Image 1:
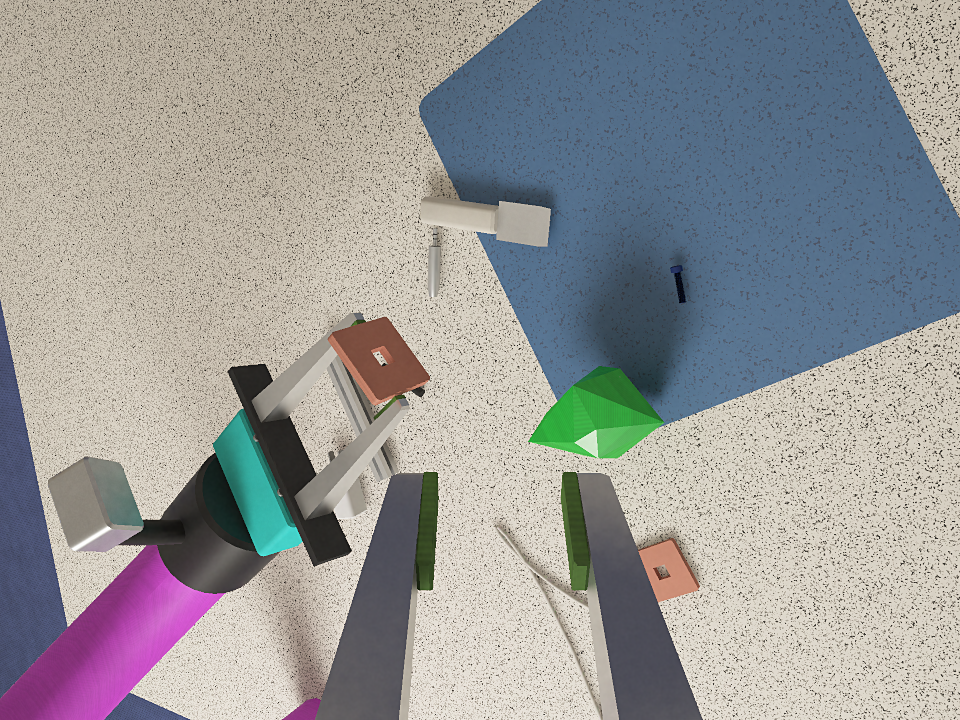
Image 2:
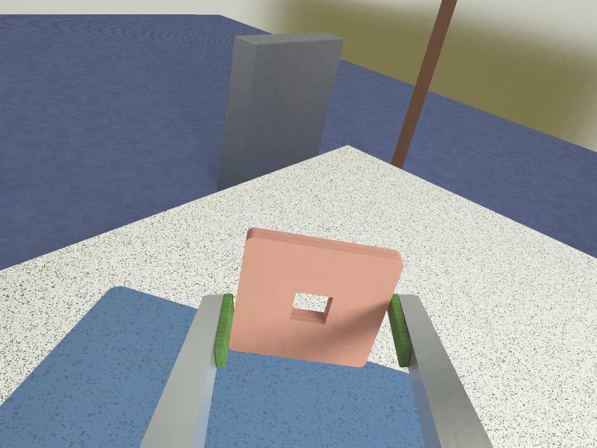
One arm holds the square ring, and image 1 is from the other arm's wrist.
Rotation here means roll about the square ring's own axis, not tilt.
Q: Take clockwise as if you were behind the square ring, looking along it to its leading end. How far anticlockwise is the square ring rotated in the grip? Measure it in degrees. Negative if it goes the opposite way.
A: -11
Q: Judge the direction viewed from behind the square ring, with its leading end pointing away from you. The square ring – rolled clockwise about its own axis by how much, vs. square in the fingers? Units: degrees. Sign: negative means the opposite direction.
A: 11
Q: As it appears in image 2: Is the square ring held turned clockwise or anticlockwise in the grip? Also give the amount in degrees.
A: 11° clockwise
